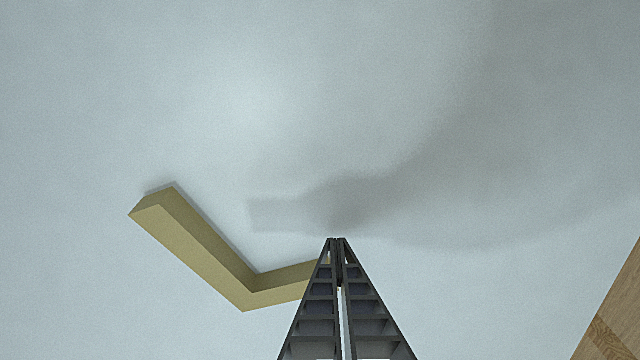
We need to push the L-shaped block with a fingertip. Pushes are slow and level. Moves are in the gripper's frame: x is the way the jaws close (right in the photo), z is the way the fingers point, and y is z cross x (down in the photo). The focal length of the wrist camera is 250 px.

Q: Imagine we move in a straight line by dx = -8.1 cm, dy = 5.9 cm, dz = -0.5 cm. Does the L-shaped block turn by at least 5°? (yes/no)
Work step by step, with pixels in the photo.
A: The push goes from [335, 242] to [208, 302].
In the photo, it goes mostly left.
The center of mass is at [243, 267].
The push's line passes below the center of mass.
Pushing left, below the center of mass, turns it clockwise.
Answer: yes

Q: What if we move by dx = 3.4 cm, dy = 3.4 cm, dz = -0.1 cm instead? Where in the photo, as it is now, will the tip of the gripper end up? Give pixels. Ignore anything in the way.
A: [389, 276]

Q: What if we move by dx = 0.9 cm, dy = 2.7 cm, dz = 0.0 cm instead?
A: [348, 268]

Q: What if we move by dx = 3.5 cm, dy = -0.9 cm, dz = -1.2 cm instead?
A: [413, 252]
